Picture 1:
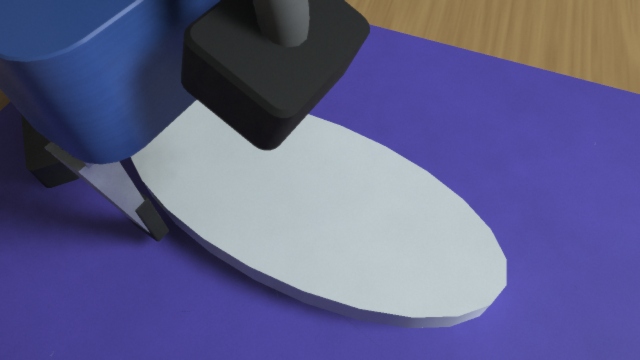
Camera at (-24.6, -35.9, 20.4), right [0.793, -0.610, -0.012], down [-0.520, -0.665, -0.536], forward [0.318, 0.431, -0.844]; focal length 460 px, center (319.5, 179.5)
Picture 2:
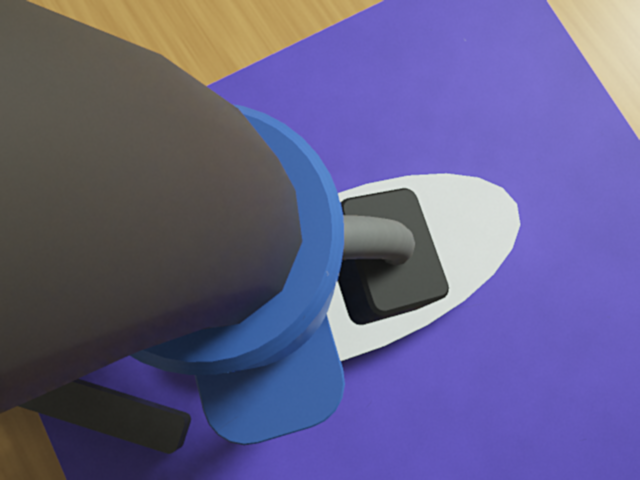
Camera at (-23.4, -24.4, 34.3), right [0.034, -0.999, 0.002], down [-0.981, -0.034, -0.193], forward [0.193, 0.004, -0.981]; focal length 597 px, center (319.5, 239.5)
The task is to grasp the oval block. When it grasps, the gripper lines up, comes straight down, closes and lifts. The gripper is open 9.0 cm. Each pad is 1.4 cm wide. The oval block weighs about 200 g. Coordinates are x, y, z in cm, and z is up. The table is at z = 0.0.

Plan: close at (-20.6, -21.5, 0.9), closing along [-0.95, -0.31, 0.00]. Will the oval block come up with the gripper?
Yes.
